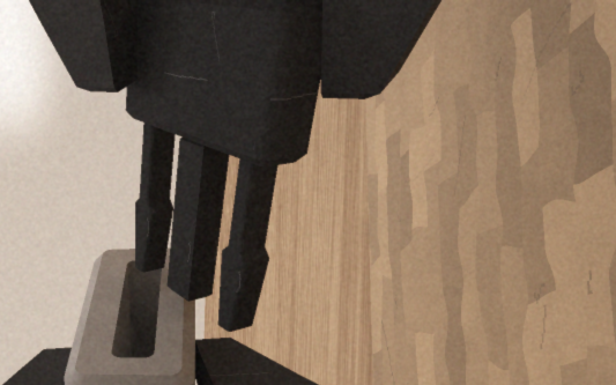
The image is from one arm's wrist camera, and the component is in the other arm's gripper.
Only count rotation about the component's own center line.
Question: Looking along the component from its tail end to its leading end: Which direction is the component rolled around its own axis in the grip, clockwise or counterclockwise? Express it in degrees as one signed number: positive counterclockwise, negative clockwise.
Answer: -27
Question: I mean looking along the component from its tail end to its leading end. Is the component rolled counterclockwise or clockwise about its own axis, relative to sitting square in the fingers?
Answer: Clockwise
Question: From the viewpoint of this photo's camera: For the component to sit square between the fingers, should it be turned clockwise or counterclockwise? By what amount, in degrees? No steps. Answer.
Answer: 27° counterclockwise
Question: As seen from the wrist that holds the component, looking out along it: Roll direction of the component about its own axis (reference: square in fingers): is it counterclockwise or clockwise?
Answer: Clockwise
